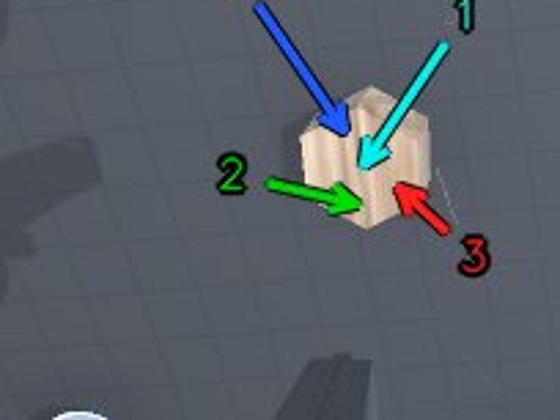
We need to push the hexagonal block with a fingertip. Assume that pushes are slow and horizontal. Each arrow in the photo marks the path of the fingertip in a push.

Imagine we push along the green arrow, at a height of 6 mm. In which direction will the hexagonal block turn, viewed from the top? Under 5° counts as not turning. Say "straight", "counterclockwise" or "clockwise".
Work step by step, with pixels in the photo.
The push goes from (270, 183) to (355, 204).
In the photo, it goes mostly right.
The center of mass is at (368, 157). Projected to the push's height, it's at (370, 152).
The push's line passes below the center of mass.
Pushing right, below the center of mass, turns it counterclockwise.
Answer: counterclockwise
